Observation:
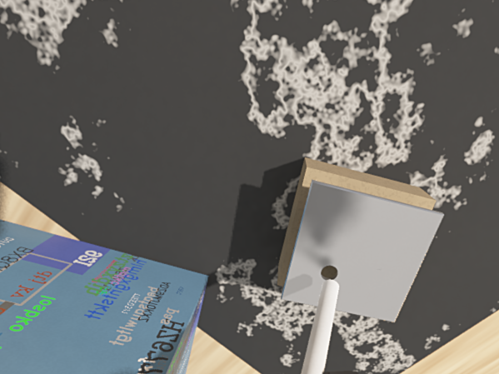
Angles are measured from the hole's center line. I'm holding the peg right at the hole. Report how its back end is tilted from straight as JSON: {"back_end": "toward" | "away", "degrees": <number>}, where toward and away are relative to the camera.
{"back_end": "away", "degrees": 9}

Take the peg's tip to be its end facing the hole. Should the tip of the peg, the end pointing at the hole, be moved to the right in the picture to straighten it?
No
